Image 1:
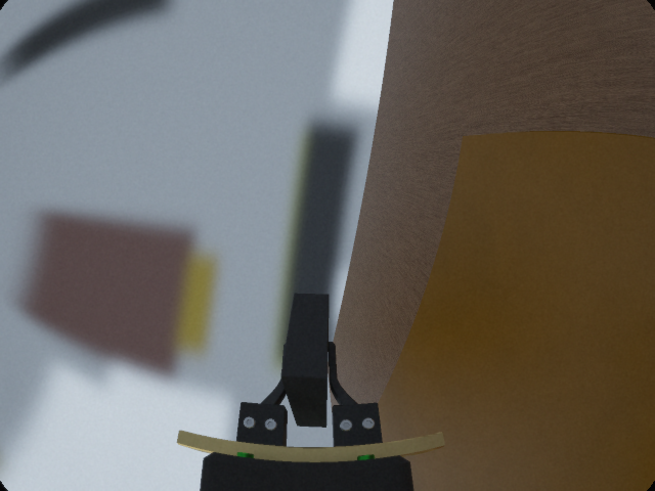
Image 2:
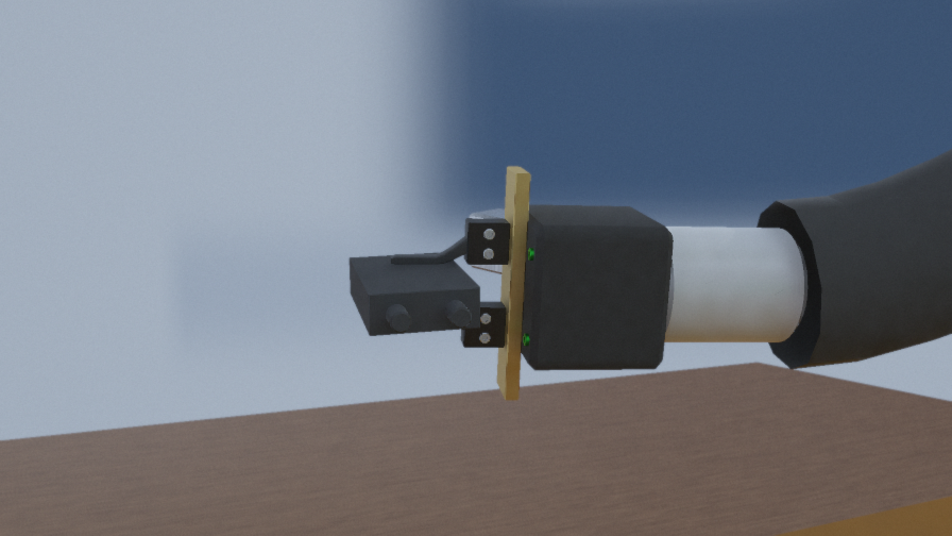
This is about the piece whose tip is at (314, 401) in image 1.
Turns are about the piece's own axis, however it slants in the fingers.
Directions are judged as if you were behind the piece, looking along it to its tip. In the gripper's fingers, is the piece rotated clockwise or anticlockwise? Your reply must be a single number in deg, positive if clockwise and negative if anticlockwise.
2.6
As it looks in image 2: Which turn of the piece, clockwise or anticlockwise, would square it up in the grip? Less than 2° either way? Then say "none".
Clockwise
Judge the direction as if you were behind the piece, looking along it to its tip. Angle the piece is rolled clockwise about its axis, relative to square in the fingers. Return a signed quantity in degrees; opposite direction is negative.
2.6
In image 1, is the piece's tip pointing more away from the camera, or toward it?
Away
